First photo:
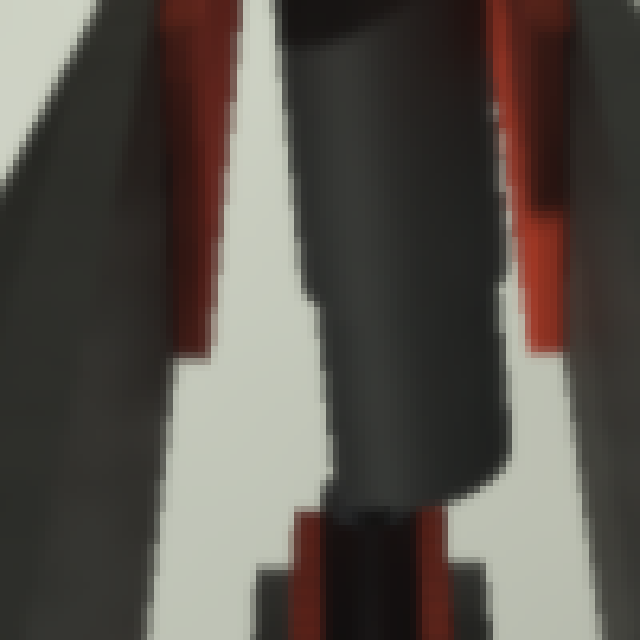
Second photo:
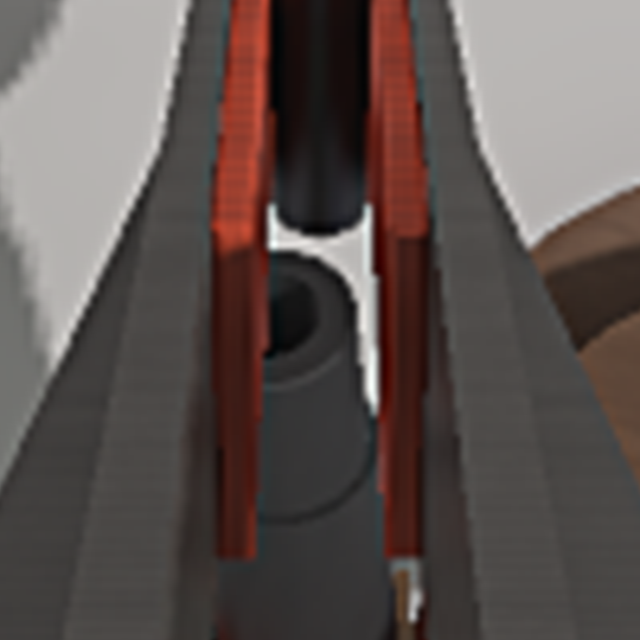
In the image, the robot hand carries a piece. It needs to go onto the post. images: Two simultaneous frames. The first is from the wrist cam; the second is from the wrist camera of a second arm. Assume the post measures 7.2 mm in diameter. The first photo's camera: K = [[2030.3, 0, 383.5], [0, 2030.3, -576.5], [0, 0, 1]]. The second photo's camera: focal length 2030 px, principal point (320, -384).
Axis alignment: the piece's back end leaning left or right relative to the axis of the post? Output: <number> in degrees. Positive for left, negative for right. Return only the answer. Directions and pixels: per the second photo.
-4
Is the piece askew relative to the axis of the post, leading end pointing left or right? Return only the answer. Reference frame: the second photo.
left
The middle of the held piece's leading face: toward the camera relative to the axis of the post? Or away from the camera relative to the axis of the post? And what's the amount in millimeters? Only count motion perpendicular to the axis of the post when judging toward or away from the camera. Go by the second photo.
4.0 mm toward
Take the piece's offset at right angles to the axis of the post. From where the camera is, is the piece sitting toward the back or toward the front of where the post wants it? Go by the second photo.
front
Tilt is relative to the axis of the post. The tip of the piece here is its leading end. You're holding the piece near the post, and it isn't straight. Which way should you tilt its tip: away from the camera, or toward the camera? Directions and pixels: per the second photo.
away
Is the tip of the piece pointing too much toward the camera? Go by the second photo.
Yes
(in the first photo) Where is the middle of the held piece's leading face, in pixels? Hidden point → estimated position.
(422, 451)
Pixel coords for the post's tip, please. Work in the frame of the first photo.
(369, 482)
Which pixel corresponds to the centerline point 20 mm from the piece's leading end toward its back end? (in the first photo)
(397, 186)
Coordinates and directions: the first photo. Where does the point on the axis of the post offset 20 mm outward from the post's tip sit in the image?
(366, 241)
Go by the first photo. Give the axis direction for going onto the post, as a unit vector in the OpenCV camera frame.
[0.01, 0.98, 0.22]
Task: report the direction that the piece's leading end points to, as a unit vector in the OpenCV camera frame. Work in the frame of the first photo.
[0.09, 0.99, 0.12]
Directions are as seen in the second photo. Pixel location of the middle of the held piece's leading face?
(268, 314)
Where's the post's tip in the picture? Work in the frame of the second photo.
(320, 213)
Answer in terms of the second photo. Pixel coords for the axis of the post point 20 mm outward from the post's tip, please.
(320, 417)
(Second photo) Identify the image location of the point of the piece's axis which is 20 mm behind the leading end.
(291, 491)
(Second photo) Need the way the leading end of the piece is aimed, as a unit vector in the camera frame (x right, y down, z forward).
[-0.08, -0.86, -0.50]
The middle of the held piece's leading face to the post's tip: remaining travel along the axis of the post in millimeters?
5.8 mm
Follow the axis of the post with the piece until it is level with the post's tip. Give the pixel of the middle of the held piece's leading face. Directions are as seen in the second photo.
(267, 251)
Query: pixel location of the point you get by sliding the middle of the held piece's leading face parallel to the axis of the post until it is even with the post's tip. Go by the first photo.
(422, 521)
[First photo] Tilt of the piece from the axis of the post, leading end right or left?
right
